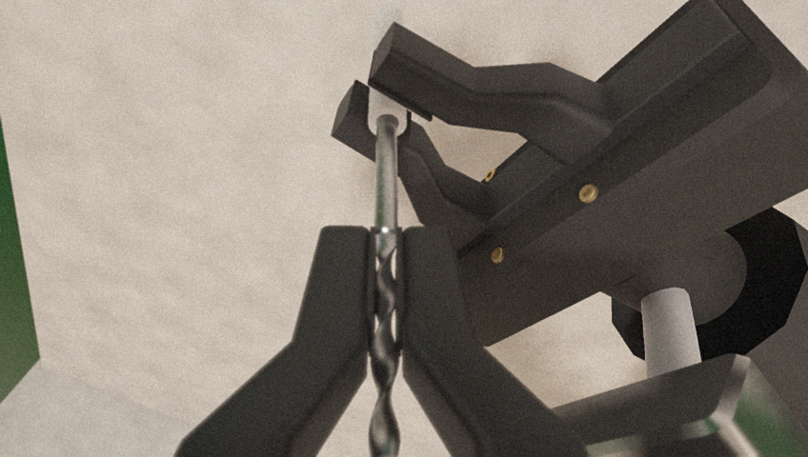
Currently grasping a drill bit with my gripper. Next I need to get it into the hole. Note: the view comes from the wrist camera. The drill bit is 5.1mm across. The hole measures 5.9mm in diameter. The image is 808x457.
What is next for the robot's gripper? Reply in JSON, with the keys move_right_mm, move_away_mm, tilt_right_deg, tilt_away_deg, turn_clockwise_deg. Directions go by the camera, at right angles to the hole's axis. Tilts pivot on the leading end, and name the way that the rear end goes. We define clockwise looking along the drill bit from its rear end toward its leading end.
{"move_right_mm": 0.2, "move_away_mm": 0.0, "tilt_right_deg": 0, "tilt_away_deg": 0, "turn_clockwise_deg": 0}
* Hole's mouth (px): (387, 123)
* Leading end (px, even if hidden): (386, 128)
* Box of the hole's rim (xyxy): [375, 114, 399, 132]
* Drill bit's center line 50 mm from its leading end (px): (385, 310)
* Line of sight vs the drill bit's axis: 40.4 degrees
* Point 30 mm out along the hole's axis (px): (386, 216)
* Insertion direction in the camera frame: [-0.01, -0.80, 0.60]
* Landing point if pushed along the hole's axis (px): (386, 123)
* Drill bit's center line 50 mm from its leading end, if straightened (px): (384, 310)
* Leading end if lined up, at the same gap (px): (387, 128)
